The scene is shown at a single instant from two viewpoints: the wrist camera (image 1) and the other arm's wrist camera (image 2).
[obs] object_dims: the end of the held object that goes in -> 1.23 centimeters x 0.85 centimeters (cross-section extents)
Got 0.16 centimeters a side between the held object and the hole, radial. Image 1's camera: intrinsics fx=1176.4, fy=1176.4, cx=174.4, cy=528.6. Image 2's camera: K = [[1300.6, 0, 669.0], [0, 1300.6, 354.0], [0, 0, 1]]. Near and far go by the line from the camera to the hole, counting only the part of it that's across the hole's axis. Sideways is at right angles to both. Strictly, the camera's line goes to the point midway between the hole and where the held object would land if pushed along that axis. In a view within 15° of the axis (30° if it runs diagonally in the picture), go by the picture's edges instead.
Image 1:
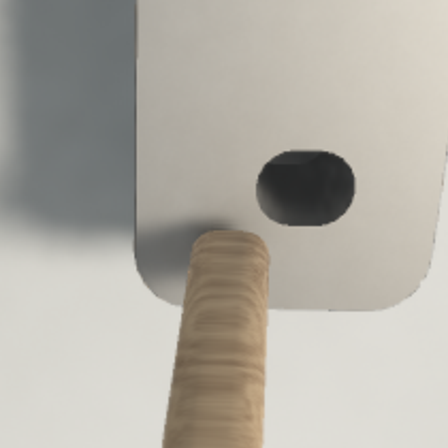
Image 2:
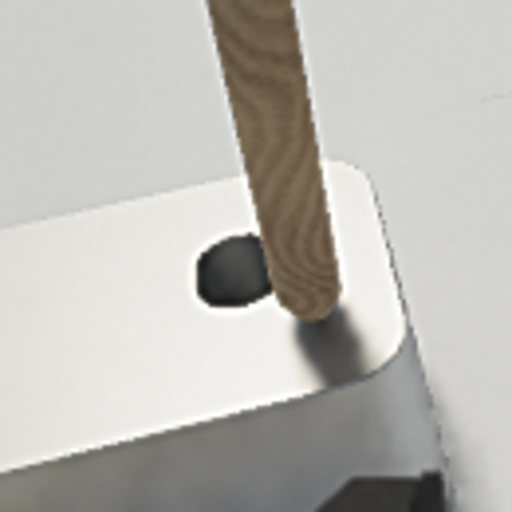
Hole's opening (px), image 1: [305, 189]
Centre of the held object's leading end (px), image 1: [231, 245]
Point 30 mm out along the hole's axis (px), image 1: [327, 255]
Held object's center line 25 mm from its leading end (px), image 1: [224, 321]
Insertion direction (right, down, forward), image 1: [0.00, -0.54, 0.84]
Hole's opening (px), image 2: [238, 270]
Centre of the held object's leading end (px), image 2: [310, 300]
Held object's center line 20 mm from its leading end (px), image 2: [287, 185]
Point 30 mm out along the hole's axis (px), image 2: [165, 85]
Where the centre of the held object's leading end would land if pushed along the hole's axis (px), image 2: [313, 308]
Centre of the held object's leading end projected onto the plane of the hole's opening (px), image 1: [230, 242]

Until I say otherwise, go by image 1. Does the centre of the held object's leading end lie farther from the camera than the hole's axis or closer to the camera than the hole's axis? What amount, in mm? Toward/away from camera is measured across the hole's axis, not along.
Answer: 5.3 mm farther

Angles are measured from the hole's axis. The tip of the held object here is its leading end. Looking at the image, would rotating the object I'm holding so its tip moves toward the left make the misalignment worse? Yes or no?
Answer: No

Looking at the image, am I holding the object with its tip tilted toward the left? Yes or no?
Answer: No

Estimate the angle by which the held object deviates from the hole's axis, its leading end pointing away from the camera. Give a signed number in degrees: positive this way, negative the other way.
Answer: -4.3

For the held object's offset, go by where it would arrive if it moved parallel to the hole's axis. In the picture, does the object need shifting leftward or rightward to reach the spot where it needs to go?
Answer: It needs shifting rightward.
